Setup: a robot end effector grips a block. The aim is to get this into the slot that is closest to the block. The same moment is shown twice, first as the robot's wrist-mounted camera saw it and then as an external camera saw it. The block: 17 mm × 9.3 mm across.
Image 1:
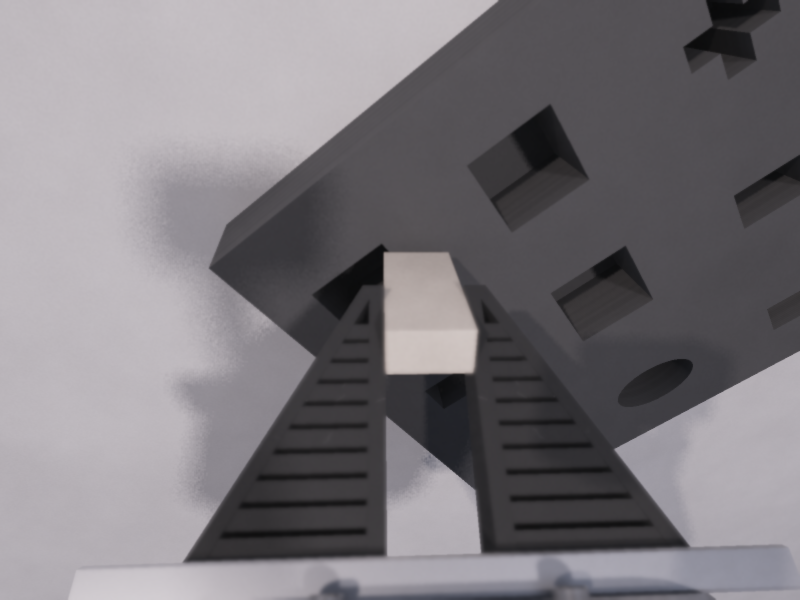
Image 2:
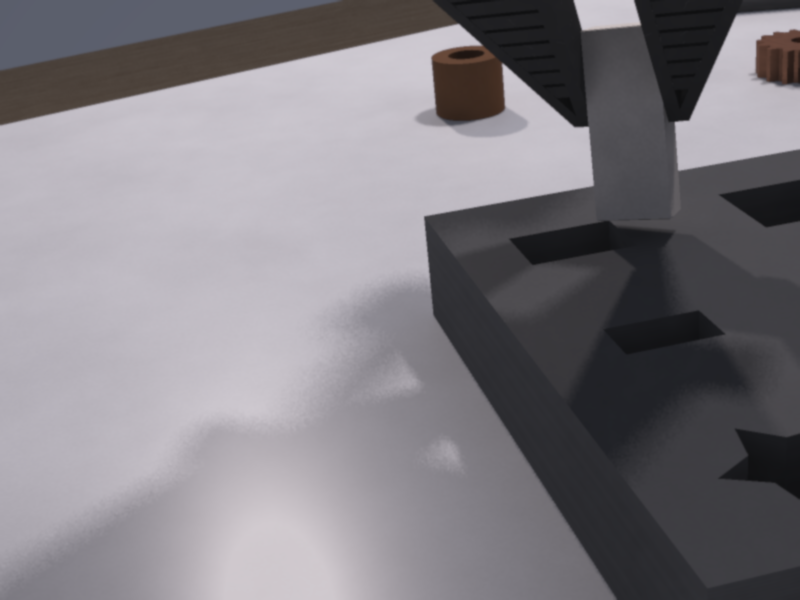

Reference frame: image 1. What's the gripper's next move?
Tilt the block's back end 4° to the right and 9° away from the viewer, pivoting on its leading end. Twist it 38° anticlockwise, as seen from its back end. Shift the block 0.015 m to the left and 0.006 m away from the viewer. Then push it straight in.
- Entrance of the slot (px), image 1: (365, 289)
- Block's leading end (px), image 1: (415, 268)
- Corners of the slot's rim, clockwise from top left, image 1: (311, 294), (381, 243), (418, 284), (350, 331)
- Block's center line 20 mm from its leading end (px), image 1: (421, 300)
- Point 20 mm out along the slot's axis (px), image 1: (371, 333)
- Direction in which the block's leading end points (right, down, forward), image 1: [-0.04, -0.42, 0.91]
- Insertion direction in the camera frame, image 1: [-0.13, -0.54, 0.83]
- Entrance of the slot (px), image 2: (572, 242)
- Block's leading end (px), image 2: (638, 215)
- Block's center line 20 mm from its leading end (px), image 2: (632, 128)
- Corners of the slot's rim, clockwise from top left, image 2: (508, 238), (609, 220), (638, 245), (532, 265)
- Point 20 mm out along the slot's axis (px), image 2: (568, 158)
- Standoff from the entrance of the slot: 0.004 m
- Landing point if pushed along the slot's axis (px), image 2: (639, 232)
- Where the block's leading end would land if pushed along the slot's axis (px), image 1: (413, 261)

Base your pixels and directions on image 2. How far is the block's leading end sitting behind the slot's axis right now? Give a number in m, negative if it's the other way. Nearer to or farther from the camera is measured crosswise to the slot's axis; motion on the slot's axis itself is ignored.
0.004
